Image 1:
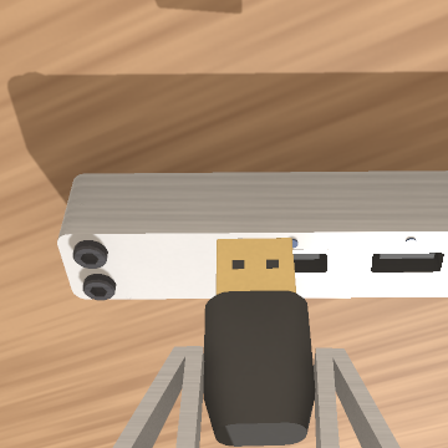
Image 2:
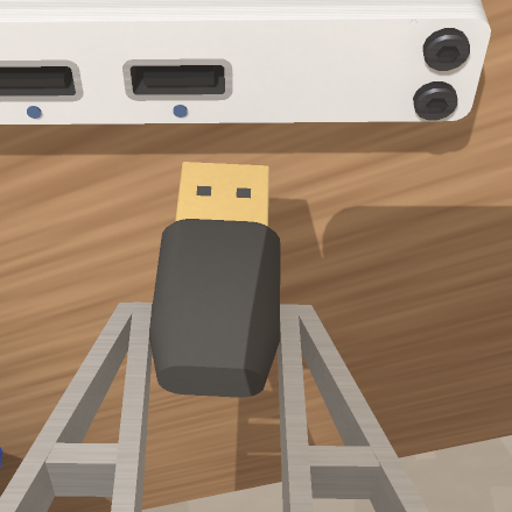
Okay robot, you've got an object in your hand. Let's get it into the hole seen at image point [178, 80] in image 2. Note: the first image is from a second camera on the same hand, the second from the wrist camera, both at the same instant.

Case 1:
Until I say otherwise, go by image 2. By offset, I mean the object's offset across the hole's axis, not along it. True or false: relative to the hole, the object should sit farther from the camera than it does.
False

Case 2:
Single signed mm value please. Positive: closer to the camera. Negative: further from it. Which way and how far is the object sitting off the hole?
-11.0

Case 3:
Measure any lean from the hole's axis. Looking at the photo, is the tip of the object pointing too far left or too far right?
It's pointing too far right.

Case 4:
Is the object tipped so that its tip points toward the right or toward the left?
Its tip points toward the right.

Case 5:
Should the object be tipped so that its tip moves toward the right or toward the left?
Its tip should move toward the left.

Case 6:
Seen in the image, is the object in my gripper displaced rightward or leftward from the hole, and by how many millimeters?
Rightward, 6.9 mm

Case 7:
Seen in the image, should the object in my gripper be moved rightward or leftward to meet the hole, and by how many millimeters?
Leftward, 6.9 mm

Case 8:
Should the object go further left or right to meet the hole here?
left

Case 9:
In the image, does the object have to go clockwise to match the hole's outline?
No.

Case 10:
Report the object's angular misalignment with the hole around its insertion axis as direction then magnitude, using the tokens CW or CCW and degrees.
CW 2
